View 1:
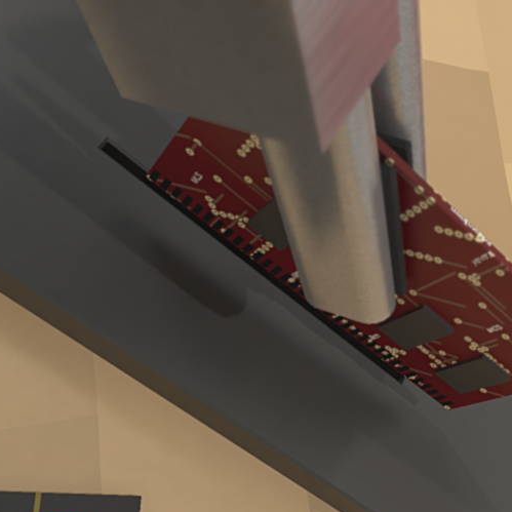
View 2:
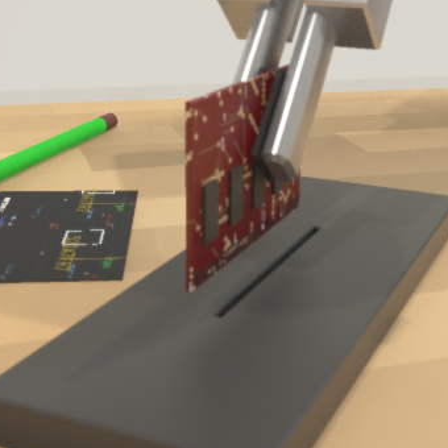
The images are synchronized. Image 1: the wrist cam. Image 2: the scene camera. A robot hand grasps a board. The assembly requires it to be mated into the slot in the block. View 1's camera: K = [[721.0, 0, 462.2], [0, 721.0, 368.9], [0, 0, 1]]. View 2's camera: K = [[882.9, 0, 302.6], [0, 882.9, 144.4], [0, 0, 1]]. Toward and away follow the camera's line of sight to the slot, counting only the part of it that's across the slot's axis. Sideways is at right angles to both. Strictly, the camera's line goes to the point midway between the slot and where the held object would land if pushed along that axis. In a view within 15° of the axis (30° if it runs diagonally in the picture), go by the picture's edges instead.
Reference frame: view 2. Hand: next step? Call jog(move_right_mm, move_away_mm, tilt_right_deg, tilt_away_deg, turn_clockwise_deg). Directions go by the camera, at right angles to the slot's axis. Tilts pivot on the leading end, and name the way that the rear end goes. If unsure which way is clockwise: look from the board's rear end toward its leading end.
jog(6.4, 5.9, 0, 0, 1)
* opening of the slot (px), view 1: (271, 274)
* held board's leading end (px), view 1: (315, 303)
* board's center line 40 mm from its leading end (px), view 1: (447, 229)
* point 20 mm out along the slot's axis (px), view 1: (320, 240)
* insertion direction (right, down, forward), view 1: [-0.62, 0.19, 0.76]
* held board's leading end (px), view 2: (250, 243)
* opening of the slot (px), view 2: (273, 265)
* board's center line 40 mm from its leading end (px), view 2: (252, 92)
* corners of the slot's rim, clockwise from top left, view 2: (214, 313), (313, 227), (319, 228), (222, 315)
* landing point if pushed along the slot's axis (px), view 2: (249, 273)
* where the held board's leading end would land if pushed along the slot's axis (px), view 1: (295, 314)
